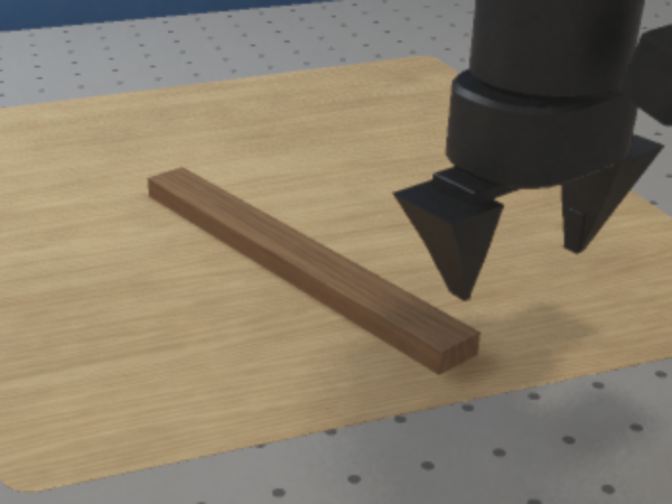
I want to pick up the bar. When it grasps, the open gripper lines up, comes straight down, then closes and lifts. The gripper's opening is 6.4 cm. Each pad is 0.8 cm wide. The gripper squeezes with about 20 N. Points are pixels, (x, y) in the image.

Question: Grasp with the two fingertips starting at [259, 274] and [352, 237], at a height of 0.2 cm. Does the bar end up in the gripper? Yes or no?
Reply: Yes
